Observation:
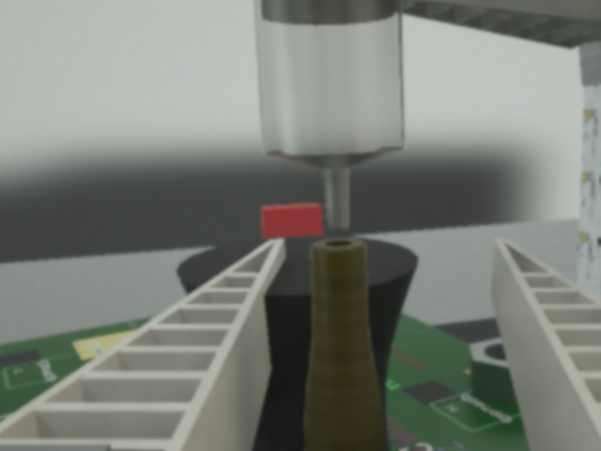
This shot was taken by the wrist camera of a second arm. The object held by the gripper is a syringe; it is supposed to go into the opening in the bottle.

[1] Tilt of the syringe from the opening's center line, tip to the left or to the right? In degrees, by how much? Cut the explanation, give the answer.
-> right, 1°

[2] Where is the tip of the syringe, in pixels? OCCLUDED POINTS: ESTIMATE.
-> (337,228)

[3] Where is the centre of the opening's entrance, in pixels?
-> (338,243)

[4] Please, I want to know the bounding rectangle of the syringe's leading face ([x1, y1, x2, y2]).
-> [327, 227, 347, 230]

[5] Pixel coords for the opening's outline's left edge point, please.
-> (324,243)

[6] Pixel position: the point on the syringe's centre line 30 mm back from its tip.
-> (329,45)

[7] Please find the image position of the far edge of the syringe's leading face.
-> (337,227)

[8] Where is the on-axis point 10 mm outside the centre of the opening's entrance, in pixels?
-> (336,184)

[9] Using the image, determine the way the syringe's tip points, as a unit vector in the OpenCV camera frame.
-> [0.03, 0.99, 0.15]

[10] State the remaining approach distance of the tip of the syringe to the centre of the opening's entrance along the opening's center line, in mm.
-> 2.6 mm
